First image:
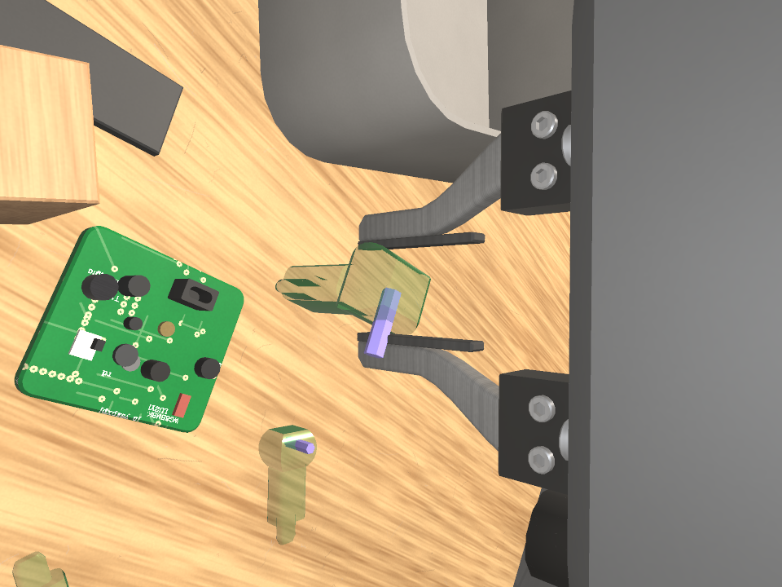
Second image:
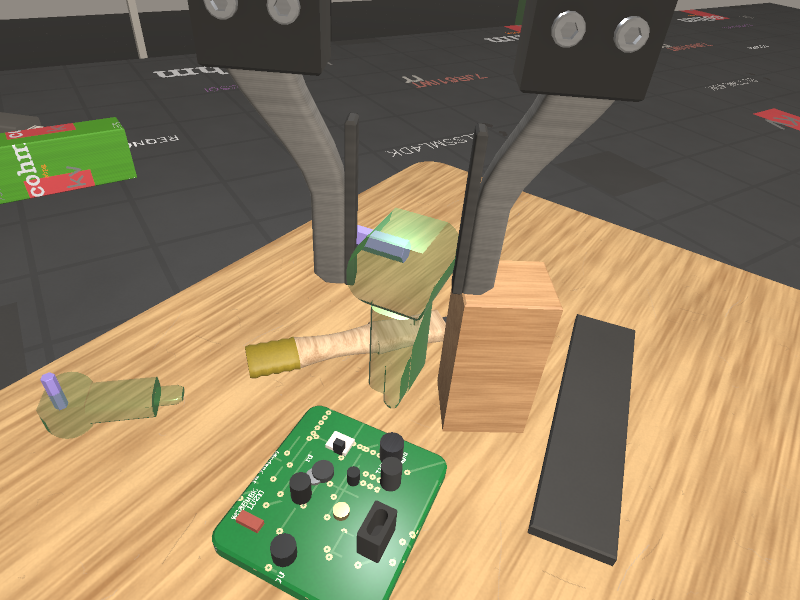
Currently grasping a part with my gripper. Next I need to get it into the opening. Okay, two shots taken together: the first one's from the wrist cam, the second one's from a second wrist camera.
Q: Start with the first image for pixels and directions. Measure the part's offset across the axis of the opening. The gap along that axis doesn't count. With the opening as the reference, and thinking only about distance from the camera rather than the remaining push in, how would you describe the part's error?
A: Closer to the camera than the target
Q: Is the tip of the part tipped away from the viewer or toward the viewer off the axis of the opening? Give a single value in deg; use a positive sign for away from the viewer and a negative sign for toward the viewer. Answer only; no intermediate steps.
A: 0
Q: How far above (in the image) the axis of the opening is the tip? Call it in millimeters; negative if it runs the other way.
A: 2.1
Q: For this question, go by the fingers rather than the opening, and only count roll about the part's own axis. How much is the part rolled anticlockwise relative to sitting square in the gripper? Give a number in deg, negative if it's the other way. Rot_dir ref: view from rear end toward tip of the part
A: -22
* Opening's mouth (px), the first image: (200, 295)
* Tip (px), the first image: (284, 289)
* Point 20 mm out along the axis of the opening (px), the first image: (232, 295)
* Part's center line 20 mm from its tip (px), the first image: (334, 290)
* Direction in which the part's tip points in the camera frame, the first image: [-0.72, -0.01, 0.70]
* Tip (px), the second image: (395, 398)
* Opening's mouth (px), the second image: (377, 522)
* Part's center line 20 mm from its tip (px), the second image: (400, 331)
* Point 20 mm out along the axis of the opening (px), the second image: (380, 480)
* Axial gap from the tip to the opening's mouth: 49.1 mm
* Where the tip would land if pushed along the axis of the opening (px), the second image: (385, 516)
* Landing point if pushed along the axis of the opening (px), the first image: (195, 288)
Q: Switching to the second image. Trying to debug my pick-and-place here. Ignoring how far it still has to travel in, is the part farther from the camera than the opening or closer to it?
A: Farther
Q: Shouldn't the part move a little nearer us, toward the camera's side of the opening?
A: Yes
